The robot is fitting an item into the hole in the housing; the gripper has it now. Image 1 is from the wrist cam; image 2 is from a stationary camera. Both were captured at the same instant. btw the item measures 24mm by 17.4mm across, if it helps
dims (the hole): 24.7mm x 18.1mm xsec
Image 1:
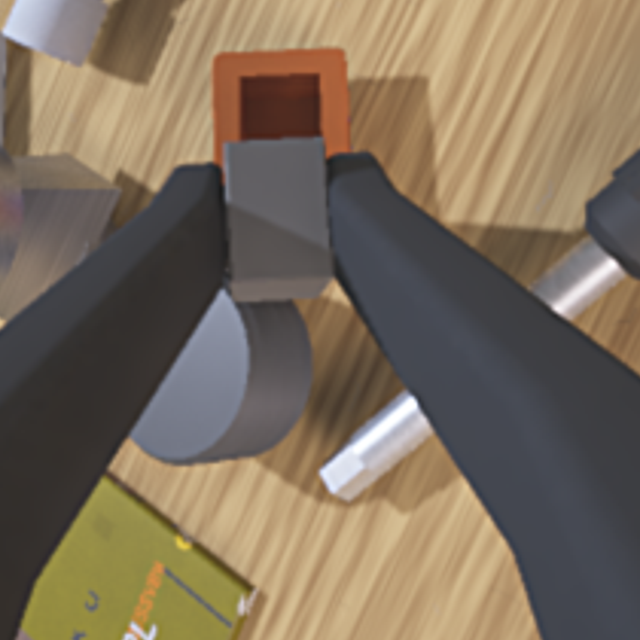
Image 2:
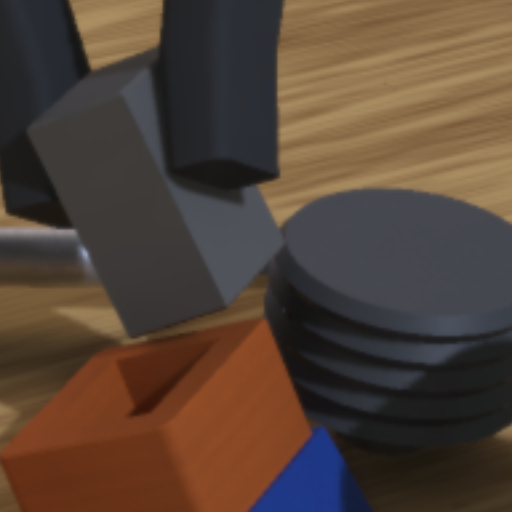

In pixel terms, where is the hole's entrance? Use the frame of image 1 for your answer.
(280, 127)
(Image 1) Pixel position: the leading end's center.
(272, 242)
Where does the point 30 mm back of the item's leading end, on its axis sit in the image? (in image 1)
(277, 214)
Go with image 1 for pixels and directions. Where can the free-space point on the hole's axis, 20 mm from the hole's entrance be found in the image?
(275, 97)
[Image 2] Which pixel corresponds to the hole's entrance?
(132, 385)
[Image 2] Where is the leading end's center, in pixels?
(209, 293)
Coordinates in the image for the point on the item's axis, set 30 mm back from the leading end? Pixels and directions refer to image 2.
(122, 116)
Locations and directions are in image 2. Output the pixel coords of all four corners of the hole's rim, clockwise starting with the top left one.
(115, 360), (219, 338), (150, 413), (44, 433)
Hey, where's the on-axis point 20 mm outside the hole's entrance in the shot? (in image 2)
(81, 263)
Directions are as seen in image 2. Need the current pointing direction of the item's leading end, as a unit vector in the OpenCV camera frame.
[0.46, 0.87, 0.16]
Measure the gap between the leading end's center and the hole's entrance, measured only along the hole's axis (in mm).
3 mm
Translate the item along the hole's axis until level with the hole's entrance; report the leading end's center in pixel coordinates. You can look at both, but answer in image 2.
(215, 309)
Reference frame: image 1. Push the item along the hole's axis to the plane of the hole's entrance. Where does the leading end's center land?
(272, 244)
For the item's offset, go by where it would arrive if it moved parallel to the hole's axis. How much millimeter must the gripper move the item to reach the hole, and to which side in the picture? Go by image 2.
16 mm to the left
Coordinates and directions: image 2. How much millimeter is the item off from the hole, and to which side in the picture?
16 mm to the right
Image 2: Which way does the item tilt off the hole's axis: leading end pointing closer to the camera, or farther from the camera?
closer
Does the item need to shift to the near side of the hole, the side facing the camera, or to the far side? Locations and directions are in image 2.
near
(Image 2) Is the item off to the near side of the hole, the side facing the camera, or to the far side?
far
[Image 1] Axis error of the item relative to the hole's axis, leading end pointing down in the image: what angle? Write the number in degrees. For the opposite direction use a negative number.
0
